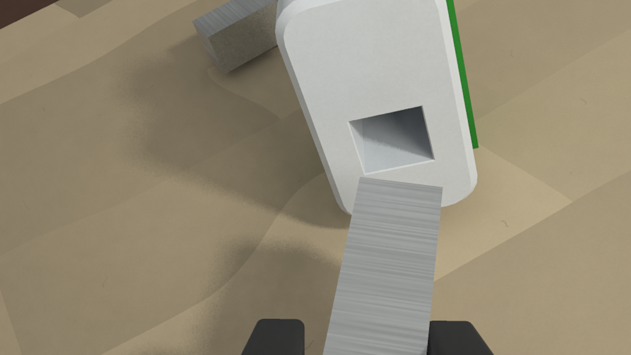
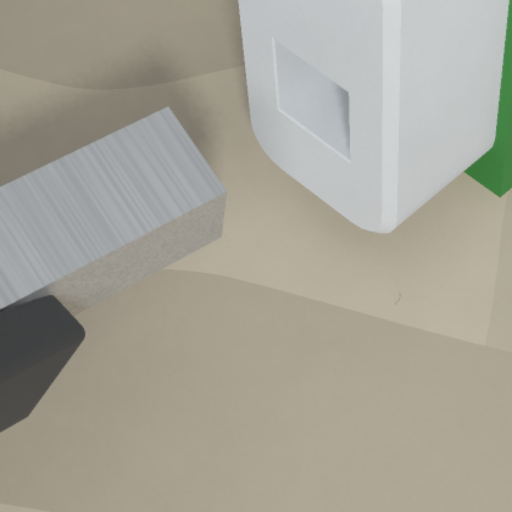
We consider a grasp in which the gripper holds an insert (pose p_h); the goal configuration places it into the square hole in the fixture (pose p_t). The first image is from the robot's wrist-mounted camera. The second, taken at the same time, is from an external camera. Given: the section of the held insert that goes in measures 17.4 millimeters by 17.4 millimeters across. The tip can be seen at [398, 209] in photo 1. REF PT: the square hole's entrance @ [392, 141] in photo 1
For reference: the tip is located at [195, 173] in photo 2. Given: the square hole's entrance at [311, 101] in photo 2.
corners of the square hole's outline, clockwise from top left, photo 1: [348, 122], [421, 106], [433, 160], [365, 174]
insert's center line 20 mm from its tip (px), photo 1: [387, 283]
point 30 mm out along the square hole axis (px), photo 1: [401, 231]
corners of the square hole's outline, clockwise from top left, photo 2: [273, 39], [347, 92], [349, 161], [278, 109]
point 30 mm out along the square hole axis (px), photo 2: [180, 197]
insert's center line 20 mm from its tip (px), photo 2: [84, 229]
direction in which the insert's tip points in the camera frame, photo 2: [0.78, -0.46, 0.43]
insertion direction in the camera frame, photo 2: [0.64, -0.57, 0.51]
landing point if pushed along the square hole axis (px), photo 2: [311, 89]
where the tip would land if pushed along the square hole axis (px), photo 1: [390, 131]
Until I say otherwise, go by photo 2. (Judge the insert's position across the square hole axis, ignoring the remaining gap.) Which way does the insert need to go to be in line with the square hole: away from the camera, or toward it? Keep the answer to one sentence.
It needs to go away from the camera.
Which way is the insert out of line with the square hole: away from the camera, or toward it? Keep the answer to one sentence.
It is out of line toward the camera.
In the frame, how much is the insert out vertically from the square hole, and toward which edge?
1.7 mm, toward the top edge
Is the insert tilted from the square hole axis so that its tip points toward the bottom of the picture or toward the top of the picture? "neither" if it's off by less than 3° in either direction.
down
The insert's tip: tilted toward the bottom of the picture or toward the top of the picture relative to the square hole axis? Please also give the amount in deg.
9° down
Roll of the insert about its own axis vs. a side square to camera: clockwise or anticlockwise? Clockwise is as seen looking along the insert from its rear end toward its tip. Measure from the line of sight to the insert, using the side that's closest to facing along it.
anticlockwise
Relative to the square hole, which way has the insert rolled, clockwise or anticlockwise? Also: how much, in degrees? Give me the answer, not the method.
15° clockwise
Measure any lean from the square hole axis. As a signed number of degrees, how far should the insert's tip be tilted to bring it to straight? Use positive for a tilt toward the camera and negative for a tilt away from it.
-7°
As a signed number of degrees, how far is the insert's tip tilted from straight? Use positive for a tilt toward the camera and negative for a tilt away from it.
+7°
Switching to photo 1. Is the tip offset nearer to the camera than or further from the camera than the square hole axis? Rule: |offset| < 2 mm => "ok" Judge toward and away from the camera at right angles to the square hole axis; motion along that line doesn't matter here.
nearer
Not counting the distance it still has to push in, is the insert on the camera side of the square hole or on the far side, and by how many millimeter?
On the camera side, 3.3 mm.
